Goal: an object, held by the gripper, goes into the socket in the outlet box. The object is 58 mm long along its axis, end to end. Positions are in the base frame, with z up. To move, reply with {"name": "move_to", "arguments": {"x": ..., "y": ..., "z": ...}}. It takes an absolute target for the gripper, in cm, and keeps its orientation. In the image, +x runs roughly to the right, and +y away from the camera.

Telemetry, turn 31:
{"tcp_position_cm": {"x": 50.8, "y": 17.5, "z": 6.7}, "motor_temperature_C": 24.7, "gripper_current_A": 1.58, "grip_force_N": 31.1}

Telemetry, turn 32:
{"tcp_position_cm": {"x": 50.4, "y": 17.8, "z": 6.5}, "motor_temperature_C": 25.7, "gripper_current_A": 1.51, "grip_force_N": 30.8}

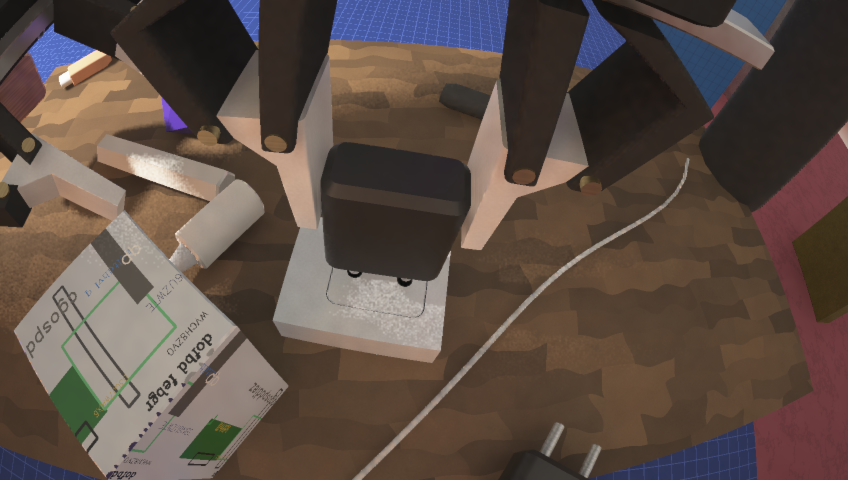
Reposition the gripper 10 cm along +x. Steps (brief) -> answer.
Now at {"x": 50.4, "y": 17.8, "z": 6.5}
Move by {"x": 10.0, "y": 0.0, "z": 0.0}
x: 50.4 + 10.0 = 60.4
y: 17.8 + 0.0 = 17.8
z: 6.5 + 0.0 = 6.5
So: {"name": "move_to", "arguments": {"x": 60.4, "y": 17.8, "z": 6.5}}

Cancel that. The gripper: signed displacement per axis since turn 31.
{"x": -0.4, "y": 0.3, "z": -0.2}

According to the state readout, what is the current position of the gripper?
{"x": 50.4, "y": 17.8, "z": 6.5}

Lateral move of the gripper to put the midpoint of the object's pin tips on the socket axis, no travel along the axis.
{"name": "move_to", "arguments": {"x": 50.4, "y": 17.8, "z": 6.5}}

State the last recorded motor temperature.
25.7 C
